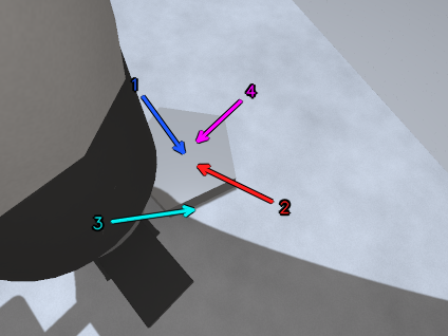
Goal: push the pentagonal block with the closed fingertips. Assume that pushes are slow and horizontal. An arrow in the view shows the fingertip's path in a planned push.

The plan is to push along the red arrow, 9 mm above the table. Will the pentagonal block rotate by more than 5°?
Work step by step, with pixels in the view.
The push goes from (271, 201) to (199, 166).
In the view, it goes mostly left.
The center of mass is at (182, 157).
The push's line passes through the center of mass.
Pushing left, through the center of mass, slides it with almost no turn.
Answer: No
